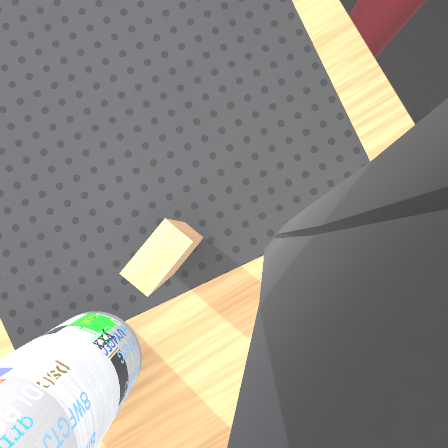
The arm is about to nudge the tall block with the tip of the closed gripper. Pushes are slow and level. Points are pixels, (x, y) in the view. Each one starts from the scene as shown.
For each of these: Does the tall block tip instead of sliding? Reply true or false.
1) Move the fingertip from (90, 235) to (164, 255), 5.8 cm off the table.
true
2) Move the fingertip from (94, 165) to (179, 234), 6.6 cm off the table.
true
